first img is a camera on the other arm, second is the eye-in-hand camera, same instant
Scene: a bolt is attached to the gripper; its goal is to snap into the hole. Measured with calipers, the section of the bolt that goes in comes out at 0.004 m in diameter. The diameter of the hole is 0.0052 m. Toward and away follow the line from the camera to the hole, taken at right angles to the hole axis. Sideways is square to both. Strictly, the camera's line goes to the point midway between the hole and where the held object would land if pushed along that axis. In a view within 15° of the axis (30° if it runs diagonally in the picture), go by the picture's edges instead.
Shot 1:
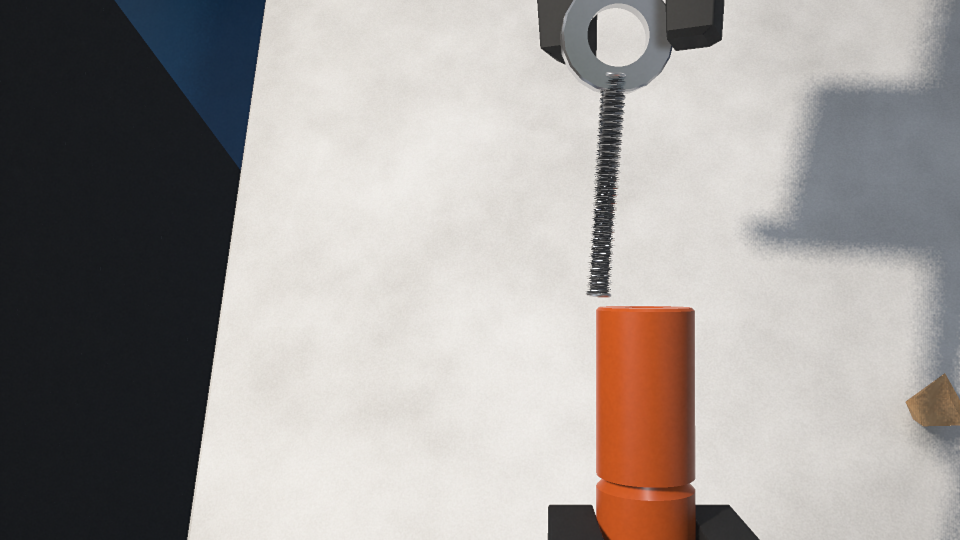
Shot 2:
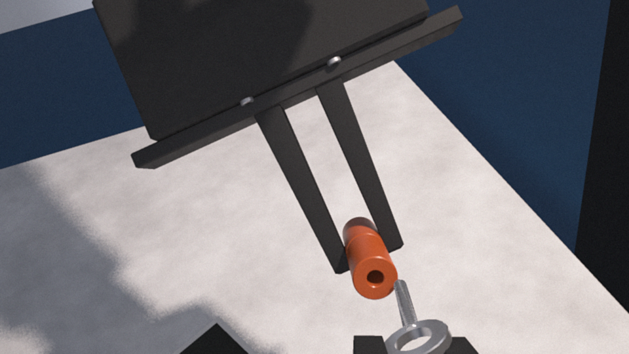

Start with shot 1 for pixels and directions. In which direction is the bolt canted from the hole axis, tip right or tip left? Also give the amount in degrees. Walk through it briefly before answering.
Tip at (598, 296)
30 mm back along its center line: (612, 93)
If it were straight, that would be at (597, 96)
The difference has a component of 15.1 px right
At about 6.82 px/mm, that's 15.1 / 6.82 = 2.2 mm
Its tail end leans asin(2.2 / 30) = 4° that way, so its tip points left
Answer: Left, 4°
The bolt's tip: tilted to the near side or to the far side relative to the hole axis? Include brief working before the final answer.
If it were straight, the bolt would be seen about 89° from end-on
It's seen about 86° from end-on
Its tail end leans 89 - 86 = 3° to the near side, so its tip points to the far side
Answer: Far side
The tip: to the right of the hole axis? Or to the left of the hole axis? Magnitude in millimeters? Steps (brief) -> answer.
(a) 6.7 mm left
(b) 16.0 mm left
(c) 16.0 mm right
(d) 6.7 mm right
Tip at (598, 296), hole at (644, 307)
Gap along the axis ≈ 1.5 mm
Pushed straight in, it lands at (598, 306)
Its miss has a component of 46.4 px left
Scale that way ≈ 6.94 px/mm
Offset = 46.4 / 6.94 = 6.7 mm
Answer: a
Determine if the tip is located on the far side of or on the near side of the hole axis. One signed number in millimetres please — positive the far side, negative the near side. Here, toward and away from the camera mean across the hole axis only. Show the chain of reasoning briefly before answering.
Shot 1: tip at (598, 296), hole at (644, 307)
Shot 2: tip at (400, 285), hole at (375, 278)
Let g be the gap along the axis, d the offset away from shot 1's camera, and s the offset to the right in shot 1
s ≈ -6.7 mm
In shot 1 it looks 1.6 mm out along the axis: 1.0 g + 0.03 d = 1.6
In shot 2 it looks 4.1 mm out along the axis: 0.37 g + 0.92 d - 0.09 s = 4.1
Solving: g = 1.5 mm, d = 3.2 mm
Answer: 3.2
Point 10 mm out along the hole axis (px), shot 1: (644, 237)
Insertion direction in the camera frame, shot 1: [0.00, 1.00, -0.01]
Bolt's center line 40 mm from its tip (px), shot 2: (416, 346)
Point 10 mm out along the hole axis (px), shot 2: (379, 291)
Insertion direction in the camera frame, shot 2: [-0.01, -0.17, 0.99]
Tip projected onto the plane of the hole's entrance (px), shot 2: (399, 283)
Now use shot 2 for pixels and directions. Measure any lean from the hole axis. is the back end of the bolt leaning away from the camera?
no
